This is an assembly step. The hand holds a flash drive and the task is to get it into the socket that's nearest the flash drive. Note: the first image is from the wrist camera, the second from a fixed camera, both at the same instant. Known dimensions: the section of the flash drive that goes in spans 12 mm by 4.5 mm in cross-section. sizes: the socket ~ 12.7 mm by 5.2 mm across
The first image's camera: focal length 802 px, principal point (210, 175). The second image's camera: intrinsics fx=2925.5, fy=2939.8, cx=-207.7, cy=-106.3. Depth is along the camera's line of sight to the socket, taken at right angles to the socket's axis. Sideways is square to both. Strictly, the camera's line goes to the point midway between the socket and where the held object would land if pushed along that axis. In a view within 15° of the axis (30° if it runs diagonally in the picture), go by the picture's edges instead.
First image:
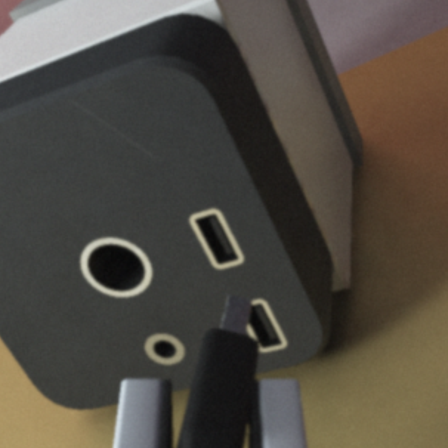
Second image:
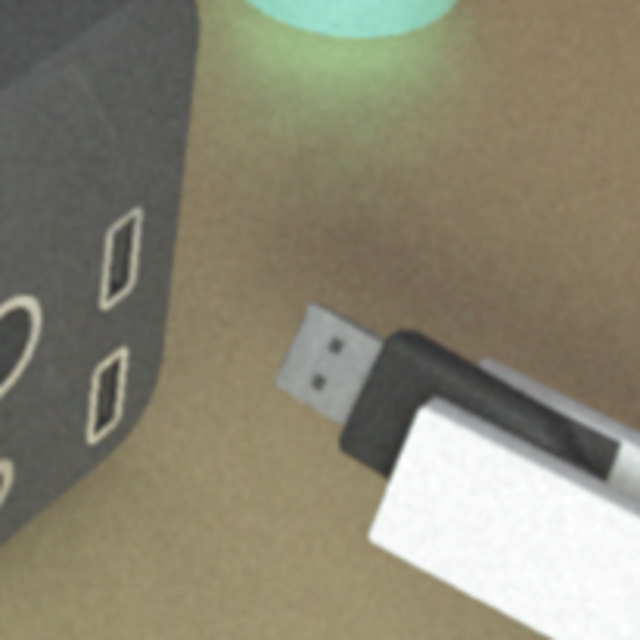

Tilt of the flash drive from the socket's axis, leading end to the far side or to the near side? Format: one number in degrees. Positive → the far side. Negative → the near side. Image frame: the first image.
0
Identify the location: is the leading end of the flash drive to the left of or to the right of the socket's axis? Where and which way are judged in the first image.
right
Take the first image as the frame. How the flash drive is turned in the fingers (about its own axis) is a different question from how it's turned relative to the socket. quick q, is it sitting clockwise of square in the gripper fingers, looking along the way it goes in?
yes
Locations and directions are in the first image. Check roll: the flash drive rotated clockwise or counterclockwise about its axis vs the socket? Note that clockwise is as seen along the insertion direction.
clockwise
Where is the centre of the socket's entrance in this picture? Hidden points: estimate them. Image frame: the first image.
(217, 239)
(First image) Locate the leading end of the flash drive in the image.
(234, 320)
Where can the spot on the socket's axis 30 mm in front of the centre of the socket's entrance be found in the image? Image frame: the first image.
(191, 334)
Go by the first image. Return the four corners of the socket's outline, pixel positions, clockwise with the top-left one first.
(193, 219), (215, 212), (239, 259), (218, 265)
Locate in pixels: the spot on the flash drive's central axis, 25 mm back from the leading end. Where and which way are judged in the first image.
(213, 424)
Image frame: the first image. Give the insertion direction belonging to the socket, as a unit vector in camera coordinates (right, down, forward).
[0.16, -0.51, 0.85]
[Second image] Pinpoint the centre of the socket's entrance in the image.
(120, 258)
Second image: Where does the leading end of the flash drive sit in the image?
(298, 343)
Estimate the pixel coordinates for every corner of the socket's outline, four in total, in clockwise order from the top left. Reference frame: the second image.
(112, 231), (136, 213), (129, 285), (105, 304)
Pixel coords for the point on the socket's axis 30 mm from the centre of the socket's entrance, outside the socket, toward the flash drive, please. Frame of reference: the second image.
(305, 369)
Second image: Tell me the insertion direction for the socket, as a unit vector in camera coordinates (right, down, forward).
[-0.72, -0.40, 0.56]
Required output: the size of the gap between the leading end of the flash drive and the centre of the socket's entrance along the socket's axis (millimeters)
24.7 mm
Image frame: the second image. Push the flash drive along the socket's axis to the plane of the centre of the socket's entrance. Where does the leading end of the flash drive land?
(148, 254)
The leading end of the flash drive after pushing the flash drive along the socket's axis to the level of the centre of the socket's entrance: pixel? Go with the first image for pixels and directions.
(250, 243)
